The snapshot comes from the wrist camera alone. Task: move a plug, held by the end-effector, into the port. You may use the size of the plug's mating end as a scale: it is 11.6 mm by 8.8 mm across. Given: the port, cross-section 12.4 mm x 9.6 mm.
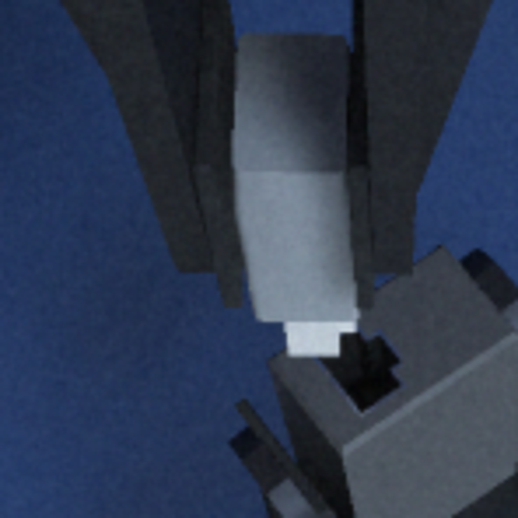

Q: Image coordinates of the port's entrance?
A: (357, 369)
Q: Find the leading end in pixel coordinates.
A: (315, 316)
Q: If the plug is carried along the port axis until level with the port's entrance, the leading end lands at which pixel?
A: (330, 382)
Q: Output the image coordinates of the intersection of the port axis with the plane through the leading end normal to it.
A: (345, 302)
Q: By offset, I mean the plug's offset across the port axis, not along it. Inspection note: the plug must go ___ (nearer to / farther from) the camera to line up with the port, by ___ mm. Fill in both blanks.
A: Farther from, 1.2 mm
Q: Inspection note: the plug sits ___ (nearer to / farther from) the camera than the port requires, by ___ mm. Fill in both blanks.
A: Nearer to, 1.2 mm
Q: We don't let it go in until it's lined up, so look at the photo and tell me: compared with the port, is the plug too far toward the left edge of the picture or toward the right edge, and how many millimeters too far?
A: Toward the left edge, 4.4 mm
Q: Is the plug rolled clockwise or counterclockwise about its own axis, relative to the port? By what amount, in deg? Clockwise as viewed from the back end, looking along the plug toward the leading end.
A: 36 degrees clockwise
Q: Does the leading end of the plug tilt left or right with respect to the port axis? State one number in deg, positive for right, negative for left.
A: -3
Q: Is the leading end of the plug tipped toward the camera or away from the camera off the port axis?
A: away
